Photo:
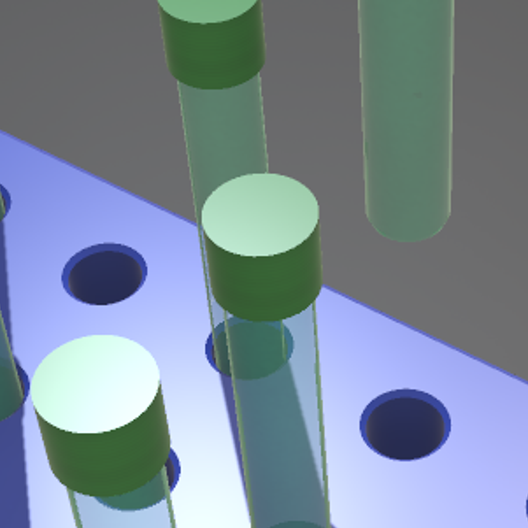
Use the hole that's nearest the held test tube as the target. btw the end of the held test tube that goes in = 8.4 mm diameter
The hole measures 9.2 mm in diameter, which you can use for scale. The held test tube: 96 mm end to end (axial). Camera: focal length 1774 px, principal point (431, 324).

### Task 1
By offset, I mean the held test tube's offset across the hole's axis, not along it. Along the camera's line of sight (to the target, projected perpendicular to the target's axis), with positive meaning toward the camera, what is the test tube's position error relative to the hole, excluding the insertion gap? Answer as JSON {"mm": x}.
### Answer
{"mm": 3.1}
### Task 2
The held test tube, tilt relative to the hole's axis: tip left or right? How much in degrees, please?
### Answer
0°
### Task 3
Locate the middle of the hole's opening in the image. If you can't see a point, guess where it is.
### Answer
(405, 424)
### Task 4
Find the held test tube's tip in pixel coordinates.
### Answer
(408, 214)
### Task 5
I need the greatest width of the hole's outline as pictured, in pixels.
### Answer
79 px
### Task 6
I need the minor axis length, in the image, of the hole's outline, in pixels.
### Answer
62 px
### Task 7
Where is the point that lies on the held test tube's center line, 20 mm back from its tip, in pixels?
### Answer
(406, 58)
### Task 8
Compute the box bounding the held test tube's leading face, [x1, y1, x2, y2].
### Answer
[370, 188, 446, 242]
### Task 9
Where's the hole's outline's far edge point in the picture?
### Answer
(404, 393)
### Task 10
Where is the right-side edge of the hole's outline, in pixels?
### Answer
(444, 423)
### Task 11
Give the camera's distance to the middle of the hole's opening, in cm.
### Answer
20.5 cm
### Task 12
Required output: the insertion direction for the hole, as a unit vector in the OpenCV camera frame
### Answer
[0.00, 0.66, 0.75]
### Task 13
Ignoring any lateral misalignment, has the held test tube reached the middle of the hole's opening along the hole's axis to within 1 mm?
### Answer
No
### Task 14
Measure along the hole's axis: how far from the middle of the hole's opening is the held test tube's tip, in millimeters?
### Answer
37.4 mm
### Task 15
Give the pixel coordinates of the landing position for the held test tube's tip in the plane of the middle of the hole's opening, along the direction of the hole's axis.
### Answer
(410, 445)
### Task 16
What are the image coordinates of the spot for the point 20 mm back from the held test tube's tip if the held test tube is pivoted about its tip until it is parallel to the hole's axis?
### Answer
(406, 58)
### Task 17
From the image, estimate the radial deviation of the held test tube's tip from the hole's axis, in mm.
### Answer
3.1 mm
